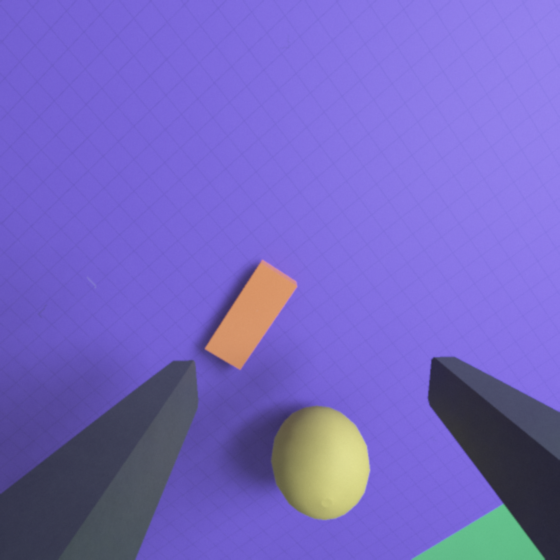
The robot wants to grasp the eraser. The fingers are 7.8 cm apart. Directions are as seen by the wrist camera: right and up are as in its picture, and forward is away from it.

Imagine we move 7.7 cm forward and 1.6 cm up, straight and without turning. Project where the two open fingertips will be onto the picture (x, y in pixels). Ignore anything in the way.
(233, 311) and (364, 309)

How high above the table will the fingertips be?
-1.2 cm

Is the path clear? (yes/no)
no

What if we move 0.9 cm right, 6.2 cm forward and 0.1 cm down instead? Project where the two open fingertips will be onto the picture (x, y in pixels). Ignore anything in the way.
(245, 345) and (389, 342)

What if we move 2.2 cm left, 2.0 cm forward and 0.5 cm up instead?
(155, 352) and (348, 350)

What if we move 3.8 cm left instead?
(85, 382) and (316, 379)
